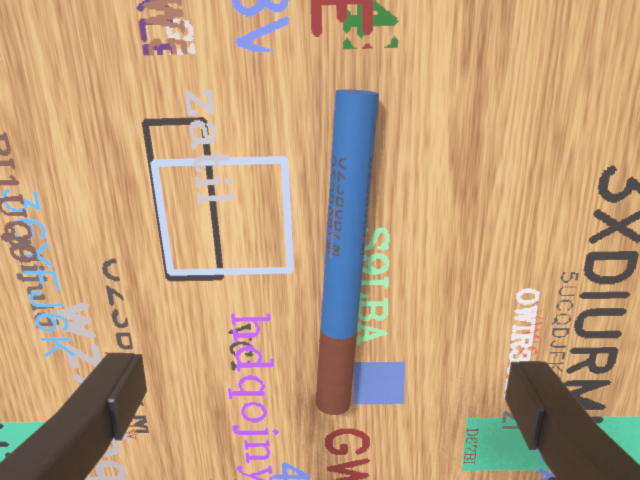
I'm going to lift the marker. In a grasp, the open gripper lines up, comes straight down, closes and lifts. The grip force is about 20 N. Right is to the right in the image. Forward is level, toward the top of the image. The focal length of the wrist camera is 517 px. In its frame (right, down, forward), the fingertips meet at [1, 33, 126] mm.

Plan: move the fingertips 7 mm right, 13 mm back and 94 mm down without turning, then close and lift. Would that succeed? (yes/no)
yes
